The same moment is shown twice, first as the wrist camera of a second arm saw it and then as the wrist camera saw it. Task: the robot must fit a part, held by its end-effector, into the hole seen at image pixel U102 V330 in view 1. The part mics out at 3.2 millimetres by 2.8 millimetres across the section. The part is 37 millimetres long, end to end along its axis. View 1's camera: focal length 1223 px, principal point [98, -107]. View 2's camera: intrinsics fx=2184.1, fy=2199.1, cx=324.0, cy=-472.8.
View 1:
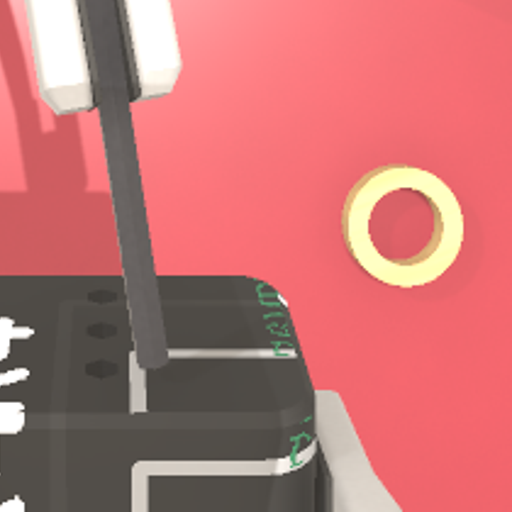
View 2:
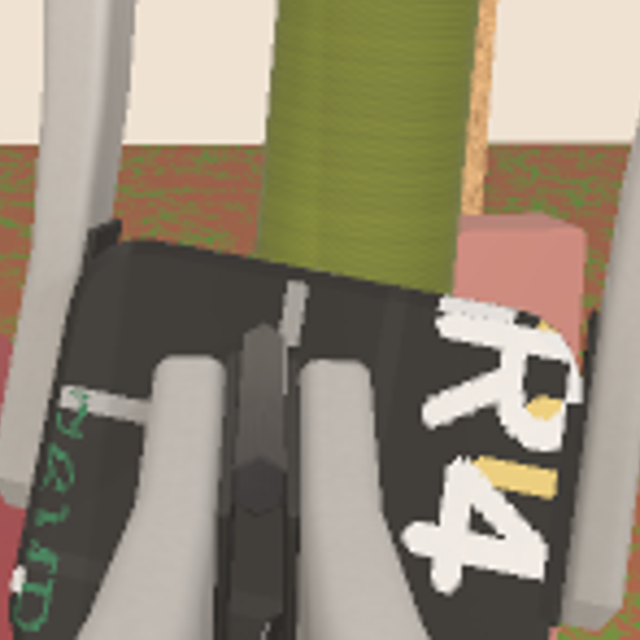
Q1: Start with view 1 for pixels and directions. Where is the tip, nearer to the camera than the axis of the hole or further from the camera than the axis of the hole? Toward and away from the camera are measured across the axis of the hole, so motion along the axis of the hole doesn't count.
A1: Nearer
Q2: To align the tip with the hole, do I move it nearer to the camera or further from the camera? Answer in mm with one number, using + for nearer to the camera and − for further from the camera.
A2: -10
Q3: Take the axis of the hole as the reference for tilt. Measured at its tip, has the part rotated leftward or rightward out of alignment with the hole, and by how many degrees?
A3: Rightward, 8.5°
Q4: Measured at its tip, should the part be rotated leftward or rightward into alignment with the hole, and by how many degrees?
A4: Leftward, 8.5°
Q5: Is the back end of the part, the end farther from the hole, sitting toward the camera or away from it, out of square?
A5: Away from it
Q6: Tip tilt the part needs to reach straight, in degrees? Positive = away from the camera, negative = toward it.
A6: +8.2°
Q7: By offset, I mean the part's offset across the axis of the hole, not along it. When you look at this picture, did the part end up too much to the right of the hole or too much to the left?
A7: right
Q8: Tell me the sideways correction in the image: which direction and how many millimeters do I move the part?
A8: Left, 5 mm
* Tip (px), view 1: [153, 363]
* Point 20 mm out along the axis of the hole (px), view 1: [100, 134]
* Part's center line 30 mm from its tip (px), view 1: [102, 34]
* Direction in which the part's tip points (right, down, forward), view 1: [0.15, 0.99, -0.02]
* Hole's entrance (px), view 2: [306, 519]
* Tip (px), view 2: [263, 347]
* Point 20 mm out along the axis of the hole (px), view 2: [270, 550]
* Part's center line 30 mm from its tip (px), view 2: [260, 453]
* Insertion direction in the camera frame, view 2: [0.10, 0.33, 0.94]
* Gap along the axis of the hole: 2 mm
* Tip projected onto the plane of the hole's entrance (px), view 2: [267, 346]
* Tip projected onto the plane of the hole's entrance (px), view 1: [153, 385]
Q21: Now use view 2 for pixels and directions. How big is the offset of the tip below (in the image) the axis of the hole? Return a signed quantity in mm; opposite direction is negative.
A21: -11
